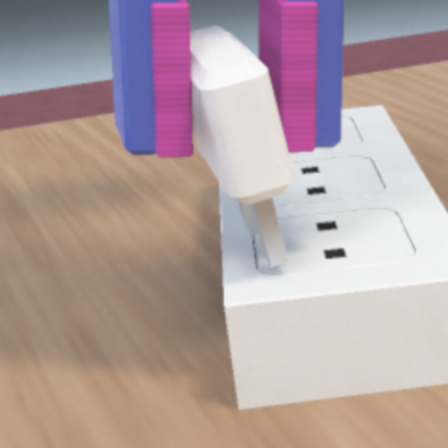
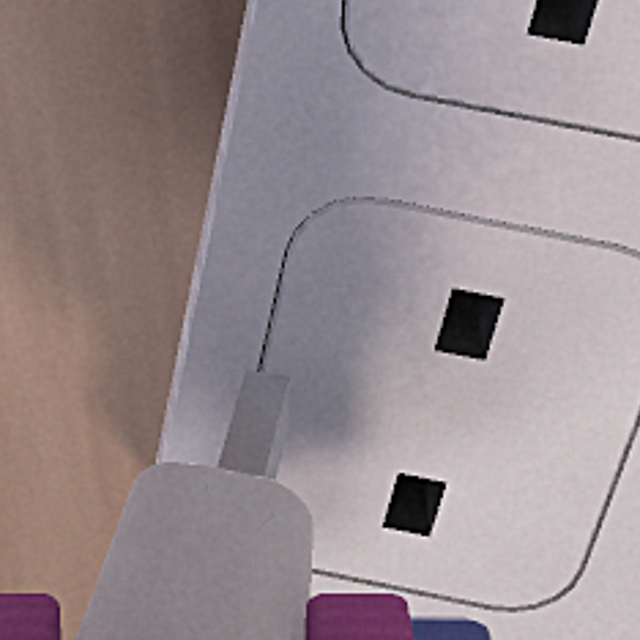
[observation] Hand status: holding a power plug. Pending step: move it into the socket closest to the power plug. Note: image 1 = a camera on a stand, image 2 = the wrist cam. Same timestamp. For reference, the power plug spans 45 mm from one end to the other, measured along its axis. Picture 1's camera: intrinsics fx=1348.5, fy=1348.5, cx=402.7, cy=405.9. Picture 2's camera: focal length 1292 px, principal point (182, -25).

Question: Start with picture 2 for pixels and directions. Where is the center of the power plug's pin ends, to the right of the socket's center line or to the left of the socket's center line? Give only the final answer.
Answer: Left
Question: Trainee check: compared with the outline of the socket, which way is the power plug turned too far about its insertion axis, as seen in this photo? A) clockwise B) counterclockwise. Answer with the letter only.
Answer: B
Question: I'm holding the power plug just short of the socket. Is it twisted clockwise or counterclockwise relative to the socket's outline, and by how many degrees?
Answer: Counterclockwise, 9 degrees.
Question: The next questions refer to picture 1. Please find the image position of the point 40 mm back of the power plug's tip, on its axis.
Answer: (219, 72)
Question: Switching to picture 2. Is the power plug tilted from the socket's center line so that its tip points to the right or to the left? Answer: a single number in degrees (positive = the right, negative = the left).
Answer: 8
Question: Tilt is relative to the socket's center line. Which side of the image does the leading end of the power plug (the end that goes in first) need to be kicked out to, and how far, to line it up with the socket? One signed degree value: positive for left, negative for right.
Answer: 8°
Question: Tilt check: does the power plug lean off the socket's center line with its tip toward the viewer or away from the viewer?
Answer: Toward
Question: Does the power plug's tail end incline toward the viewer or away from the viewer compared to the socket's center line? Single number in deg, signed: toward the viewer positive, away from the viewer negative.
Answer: -3
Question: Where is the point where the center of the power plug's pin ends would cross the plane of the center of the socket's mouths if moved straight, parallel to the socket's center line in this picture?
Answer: (267, 460)
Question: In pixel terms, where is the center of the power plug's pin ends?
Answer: (266, 483)
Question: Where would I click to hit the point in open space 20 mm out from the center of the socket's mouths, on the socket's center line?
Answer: (460, 587)
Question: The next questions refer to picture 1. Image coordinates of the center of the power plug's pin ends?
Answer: (266, 245)
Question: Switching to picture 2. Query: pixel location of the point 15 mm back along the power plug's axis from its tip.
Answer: (233, 615)
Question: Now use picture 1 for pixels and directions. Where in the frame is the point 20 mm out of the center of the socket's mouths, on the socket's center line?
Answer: (322, 154)
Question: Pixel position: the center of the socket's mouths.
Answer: (330, 239)
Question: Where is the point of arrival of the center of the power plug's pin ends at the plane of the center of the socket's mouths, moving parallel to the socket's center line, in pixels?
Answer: (268, 258)
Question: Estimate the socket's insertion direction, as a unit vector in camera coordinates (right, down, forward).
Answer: [0.08, 0.91, 0.41]
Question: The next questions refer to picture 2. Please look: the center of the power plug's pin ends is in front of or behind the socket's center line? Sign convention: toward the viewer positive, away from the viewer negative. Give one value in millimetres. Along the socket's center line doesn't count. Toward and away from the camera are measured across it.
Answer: -6
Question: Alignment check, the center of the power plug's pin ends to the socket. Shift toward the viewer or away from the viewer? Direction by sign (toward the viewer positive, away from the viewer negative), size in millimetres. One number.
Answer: 6
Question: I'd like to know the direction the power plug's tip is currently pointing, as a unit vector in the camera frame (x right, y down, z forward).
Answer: [0.24, -0.41, 0.88]
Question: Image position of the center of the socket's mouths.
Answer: (440, 417)
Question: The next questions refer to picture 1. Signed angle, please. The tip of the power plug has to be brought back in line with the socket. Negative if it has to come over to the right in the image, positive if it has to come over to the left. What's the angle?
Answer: 7°
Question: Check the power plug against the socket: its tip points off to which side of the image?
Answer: Right
